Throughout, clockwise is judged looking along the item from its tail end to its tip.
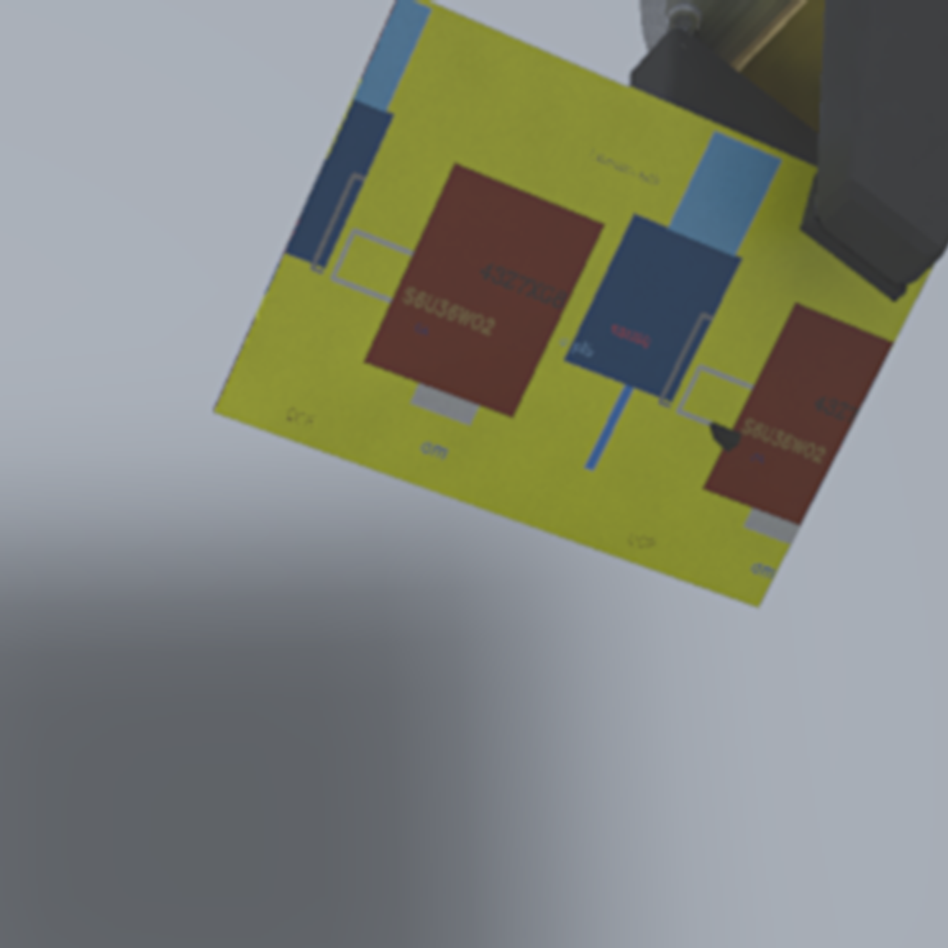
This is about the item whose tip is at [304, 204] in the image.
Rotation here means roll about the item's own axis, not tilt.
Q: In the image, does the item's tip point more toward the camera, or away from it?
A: toward

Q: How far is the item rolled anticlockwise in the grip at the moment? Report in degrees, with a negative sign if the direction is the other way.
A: -32
